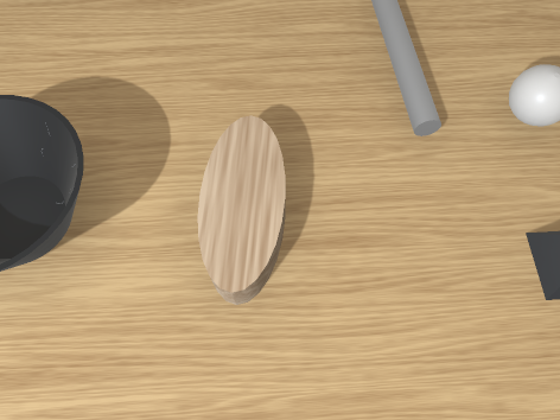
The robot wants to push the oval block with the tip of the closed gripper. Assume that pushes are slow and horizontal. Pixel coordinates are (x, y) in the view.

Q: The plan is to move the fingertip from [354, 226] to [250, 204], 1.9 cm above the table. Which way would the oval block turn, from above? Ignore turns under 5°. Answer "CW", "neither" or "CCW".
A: neither

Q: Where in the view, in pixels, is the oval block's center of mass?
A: [244, 205]

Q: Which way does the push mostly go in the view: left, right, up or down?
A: left
